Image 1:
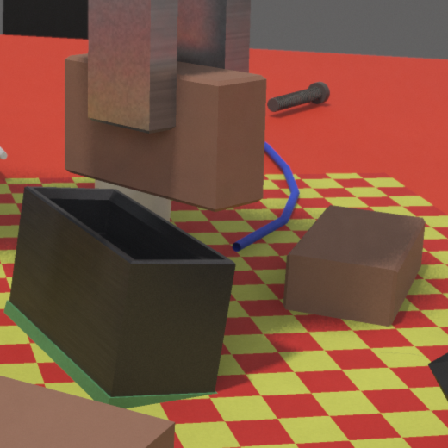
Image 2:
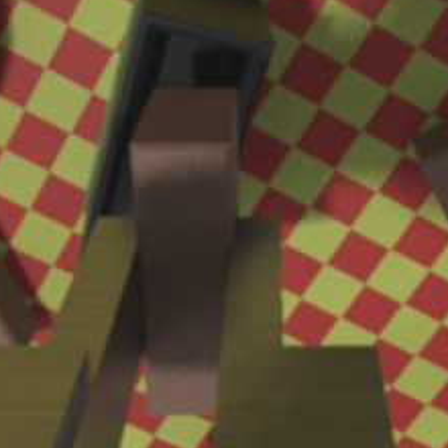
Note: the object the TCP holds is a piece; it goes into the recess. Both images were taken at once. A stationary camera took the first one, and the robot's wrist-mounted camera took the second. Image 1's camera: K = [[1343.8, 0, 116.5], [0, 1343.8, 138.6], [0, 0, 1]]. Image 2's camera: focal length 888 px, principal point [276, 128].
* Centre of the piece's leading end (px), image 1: [159, 186]
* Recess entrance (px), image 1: [123, 221]
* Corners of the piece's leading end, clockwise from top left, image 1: [70, 172], [111, 164], [257, 202], [215, 212]
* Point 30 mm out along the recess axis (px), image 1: [142, 88]
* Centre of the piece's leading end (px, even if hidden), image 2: [199, 212]
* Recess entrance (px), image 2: [169, 170]
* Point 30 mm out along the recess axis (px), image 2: [169, 257]
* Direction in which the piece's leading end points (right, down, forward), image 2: [0.00, -0.35, 0.94]
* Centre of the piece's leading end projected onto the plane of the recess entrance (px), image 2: [198, 189]
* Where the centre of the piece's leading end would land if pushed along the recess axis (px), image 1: [153, 225]
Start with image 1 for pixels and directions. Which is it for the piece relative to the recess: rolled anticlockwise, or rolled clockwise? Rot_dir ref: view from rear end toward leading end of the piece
Anticlockwise
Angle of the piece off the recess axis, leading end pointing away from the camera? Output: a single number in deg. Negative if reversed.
+1.3
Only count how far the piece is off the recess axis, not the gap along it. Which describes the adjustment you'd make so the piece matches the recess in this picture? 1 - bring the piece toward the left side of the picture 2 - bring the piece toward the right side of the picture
1
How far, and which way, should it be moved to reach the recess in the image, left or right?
7 mm left
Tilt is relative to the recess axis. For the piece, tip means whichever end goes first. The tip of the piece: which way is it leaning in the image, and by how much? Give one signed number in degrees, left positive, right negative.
-7.6°
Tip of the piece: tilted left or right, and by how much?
Right by 7.6°
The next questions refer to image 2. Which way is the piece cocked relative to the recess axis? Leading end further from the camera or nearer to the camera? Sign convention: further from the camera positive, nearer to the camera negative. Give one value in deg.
+4.4
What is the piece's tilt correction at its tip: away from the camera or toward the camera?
The tip needs 4.4° toward the camera.
